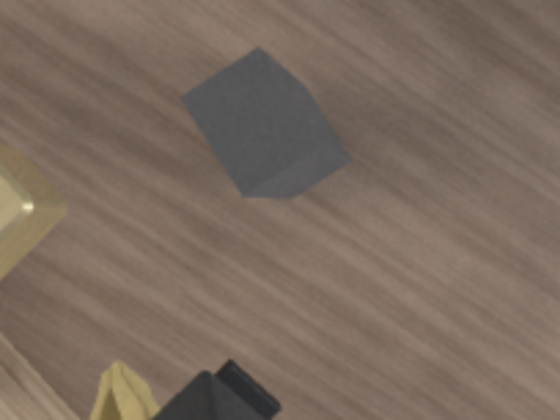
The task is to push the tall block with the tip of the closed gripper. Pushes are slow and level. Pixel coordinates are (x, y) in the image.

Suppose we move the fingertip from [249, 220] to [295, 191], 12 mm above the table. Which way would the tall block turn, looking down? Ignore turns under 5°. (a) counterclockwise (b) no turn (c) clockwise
a

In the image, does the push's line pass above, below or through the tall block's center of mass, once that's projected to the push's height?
Below it

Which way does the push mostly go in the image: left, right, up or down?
right
